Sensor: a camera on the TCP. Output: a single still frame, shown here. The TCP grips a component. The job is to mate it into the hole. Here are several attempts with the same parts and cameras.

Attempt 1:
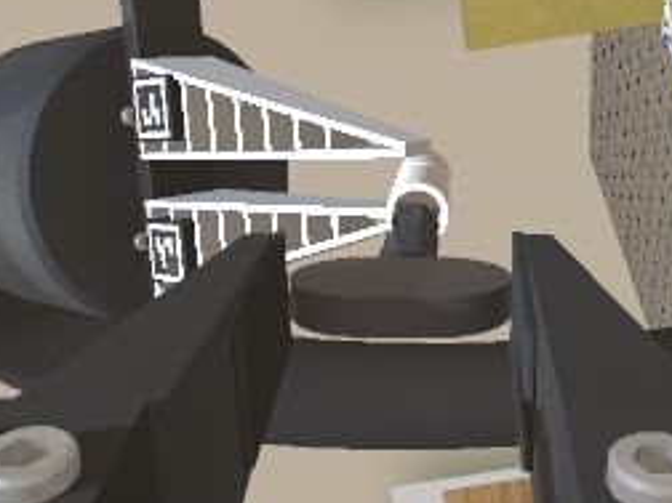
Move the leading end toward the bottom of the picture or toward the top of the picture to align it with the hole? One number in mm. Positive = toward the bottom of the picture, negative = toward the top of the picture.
0.0

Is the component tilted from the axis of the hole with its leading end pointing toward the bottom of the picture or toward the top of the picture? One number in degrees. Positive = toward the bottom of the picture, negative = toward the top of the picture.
0

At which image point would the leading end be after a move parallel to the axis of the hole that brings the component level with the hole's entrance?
(417,213)

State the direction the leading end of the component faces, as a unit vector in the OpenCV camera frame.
[0.03, -0.17, 0.98]

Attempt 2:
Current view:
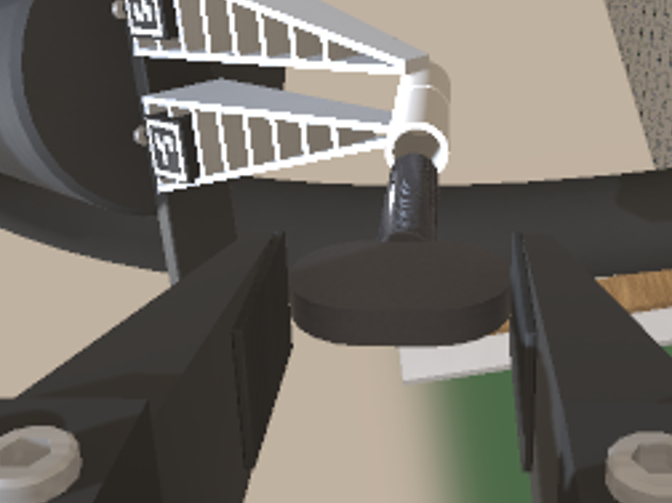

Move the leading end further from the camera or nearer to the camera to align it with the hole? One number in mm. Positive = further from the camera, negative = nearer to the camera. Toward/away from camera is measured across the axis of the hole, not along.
0.0

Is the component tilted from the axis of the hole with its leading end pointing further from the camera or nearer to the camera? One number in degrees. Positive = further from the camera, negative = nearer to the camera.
0

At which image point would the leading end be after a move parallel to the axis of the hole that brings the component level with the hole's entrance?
(417,152)

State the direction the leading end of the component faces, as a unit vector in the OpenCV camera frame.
[0.03, -0.36, 0.93]

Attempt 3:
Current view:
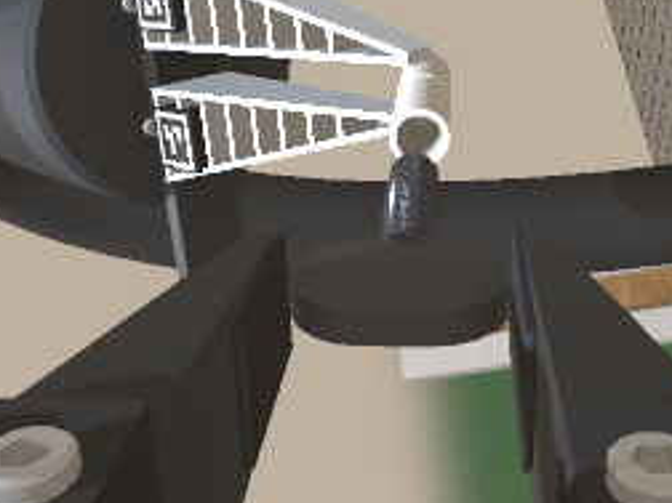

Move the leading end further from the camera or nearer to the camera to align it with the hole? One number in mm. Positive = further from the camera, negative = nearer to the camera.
0.0

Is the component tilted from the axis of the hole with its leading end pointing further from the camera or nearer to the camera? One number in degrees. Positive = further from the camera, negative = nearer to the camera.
0

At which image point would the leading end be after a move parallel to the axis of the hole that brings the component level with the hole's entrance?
(419,137)

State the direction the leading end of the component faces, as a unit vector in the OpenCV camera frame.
[0.03, -0.36, 0.93]

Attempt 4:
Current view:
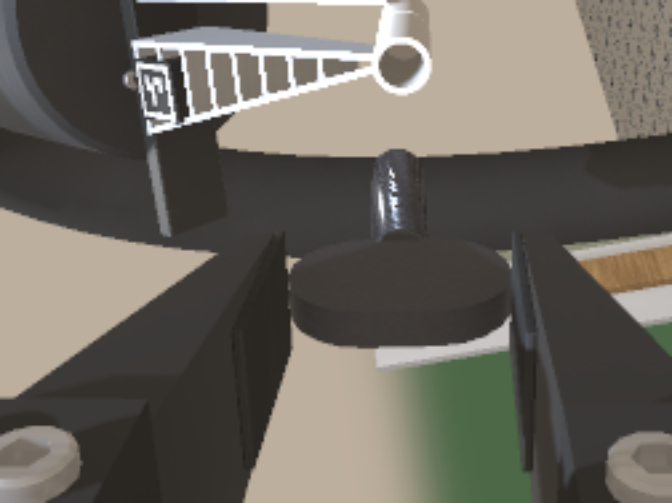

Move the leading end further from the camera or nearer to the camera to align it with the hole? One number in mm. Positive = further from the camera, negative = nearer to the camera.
-9.8

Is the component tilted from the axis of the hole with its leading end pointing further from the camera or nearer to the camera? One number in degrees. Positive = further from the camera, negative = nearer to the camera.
0

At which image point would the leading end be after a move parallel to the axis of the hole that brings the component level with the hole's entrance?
(401,117)

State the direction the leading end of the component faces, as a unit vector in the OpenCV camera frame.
[-0.04, -0.38, 0.93]

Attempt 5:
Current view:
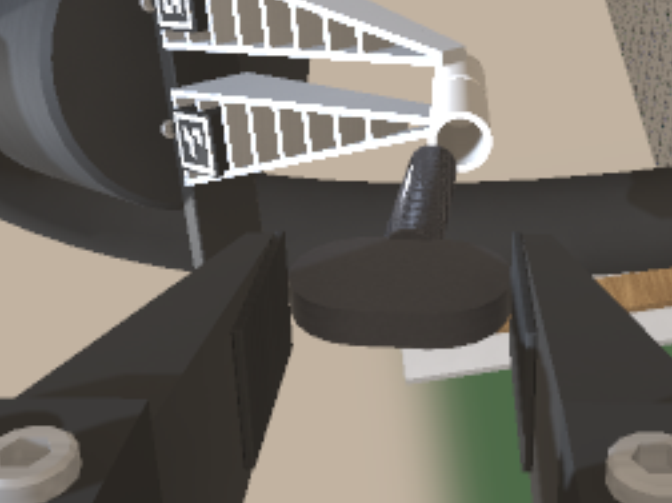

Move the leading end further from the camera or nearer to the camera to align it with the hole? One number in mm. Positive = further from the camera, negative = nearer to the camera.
-0.2

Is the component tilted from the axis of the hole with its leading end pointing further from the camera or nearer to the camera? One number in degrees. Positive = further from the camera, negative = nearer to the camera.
-2

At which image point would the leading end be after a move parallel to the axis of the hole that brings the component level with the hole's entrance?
(434,142)

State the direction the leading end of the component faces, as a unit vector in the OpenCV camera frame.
[0.10, -0.39, 0.91]

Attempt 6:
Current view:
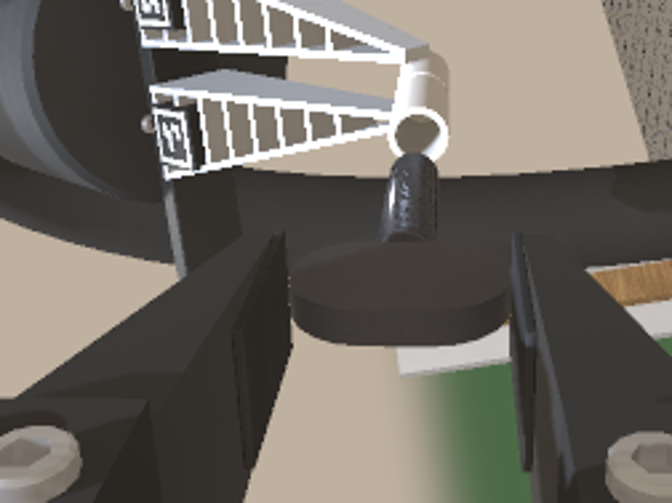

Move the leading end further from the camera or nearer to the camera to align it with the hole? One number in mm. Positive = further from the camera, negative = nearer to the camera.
0.0

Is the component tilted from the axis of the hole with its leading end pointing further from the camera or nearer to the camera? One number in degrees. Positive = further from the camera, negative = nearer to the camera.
0

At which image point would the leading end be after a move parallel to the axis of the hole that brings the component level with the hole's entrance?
(418,136)

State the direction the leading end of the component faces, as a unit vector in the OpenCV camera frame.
[0.03, -0.36, 0.93]

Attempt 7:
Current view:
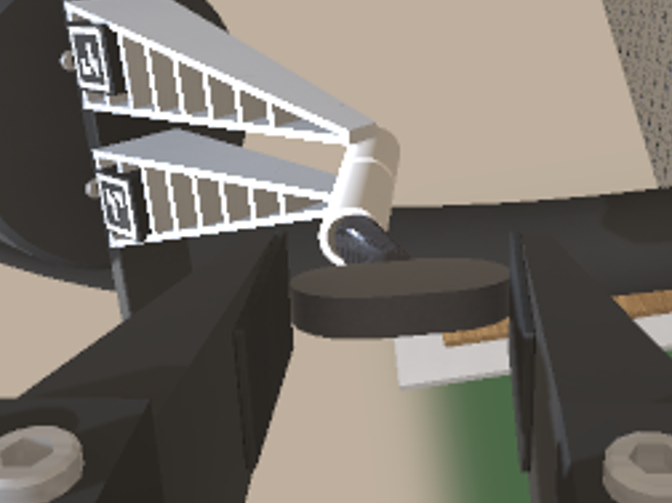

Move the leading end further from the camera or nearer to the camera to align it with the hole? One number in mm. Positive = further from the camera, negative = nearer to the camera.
1.3

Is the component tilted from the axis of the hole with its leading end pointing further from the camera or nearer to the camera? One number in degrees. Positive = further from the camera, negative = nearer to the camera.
17

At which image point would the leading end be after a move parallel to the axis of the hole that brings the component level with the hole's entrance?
(359,232)

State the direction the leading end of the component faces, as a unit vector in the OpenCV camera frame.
[-0.21, -0.12, 0.97]

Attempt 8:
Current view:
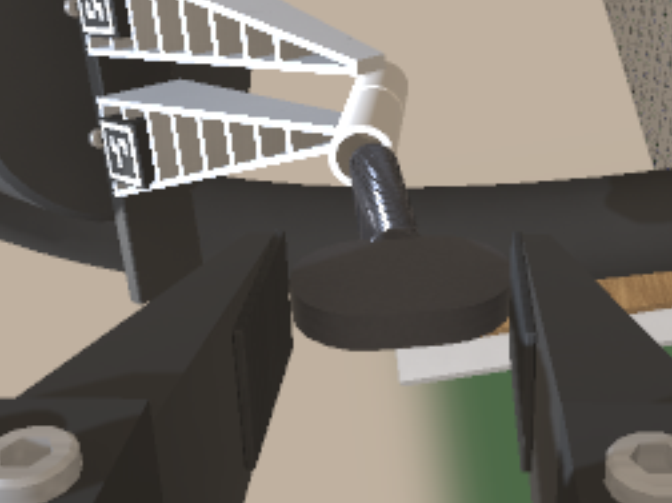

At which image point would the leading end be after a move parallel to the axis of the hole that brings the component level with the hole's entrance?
(374,159)

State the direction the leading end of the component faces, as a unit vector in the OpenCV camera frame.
[-0.14, -0.40, 0.91]
